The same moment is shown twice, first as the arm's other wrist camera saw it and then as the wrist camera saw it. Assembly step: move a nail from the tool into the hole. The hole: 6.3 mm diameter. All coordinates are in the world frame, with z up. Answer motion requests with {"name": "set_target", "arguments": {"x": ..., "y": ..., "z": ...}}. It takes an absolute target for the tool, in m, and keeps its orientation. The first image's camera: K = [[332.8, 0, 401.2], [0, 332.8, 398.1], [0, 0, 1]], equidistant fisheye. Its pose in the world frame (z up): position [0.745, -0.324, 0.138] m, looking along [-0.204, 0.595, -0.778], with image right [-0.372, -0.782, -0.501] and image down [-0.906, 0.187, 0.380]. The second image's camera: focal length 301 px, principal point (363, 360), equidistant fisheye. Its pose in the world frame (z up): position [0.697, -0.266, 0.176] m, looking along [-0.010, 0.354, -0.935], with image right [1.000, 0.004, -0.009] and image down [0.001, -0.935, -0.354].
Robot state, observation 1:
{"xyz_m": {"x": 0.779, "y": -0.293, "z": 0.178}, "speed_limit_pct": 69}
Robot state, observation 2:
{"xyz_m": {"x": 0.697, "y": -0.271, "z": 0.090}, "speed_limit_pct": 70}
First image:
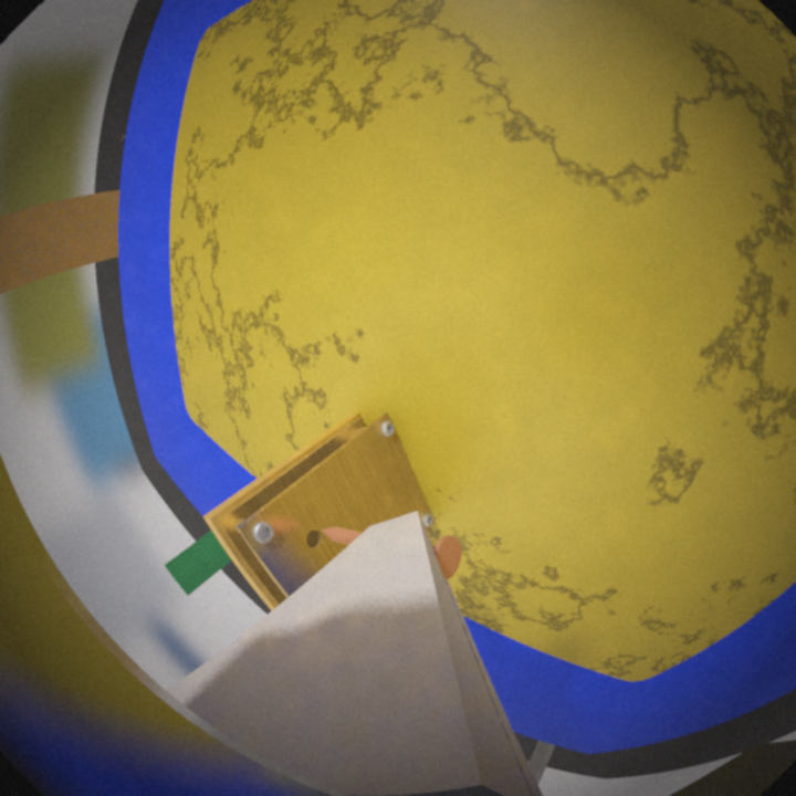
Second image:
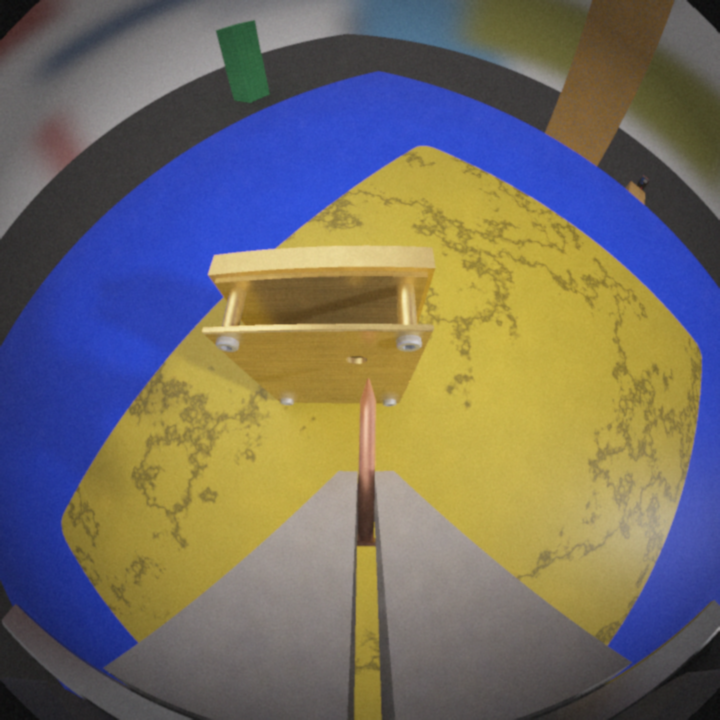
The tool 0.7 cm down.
{"name": "set_target", "arguments": {"x": 0.697, "y": -0.271, "z": 0.083}}
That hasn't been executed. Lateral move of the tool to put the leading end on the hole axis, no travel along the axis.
{"name": "set_target", "arguments": {"x": 0.694, "y": -0.271, "z": 0.091}}
